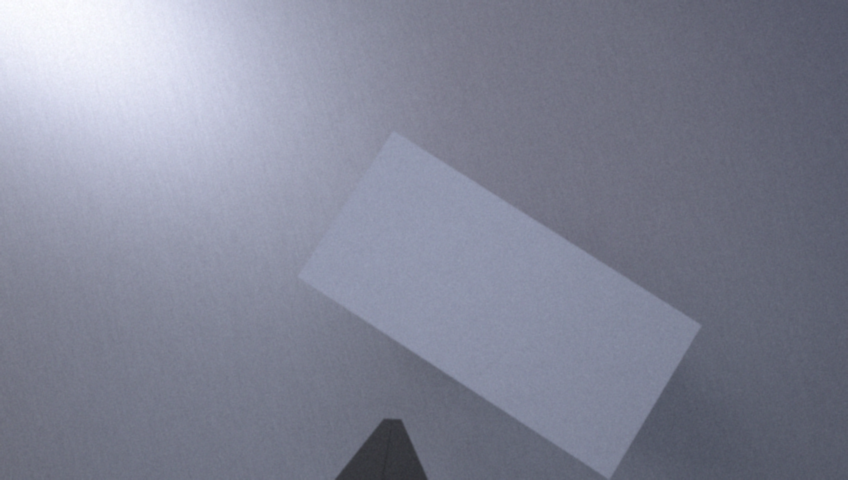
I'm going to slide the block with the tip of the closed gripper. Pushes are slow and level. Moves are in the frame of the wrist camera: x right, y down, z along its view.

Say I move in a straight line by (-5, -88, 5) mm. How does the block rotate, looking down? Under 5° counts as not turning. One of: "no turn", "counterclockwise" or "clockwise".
clockwise

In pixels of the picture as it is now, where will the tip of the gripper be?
(380, 197)
